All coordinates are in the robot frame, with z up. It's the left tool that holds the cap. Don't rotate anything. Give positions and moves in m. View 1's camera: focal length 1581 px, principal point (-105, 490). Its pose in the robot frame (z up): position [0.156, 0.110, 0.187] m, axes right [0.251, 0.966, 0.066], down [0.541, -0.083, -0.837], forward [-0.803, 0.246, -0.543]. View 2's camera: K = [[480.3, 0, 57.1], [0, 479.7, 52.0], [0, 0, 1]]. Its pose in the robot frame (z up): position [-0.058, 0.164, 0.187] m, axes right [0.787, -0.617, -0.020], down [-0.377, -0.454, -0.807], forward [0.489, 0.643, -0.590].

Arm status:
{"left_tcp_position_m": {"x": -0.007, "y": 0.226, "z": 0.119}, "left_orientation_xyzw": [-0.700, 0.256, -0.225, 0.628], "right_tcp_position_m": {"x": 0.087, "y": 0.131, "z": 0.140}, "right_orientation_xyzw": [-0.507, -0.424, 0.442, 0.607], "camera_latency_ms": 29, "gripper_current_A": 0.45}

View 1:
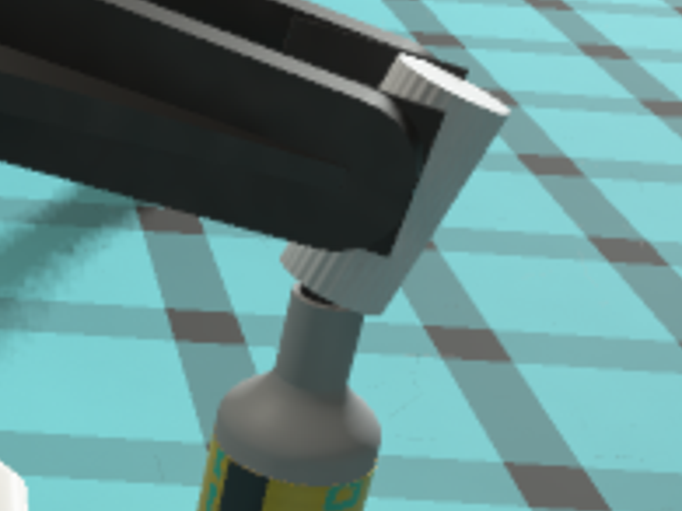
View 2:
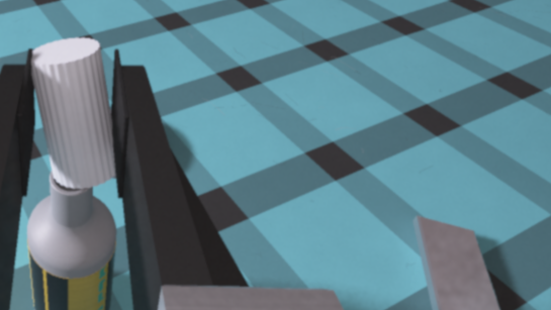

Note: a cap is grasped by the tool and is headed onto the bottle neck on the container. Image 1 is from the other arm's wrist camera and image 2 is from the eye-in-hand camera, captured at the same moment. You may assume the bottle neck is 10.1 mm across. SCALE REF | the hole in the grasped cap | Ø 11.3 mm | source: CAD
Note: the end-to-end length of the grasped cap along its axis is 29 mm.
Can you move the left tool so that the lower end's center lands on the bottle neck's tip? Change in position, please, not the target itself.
{"x": -0.003, "y": 0.002, "z": -0.003}
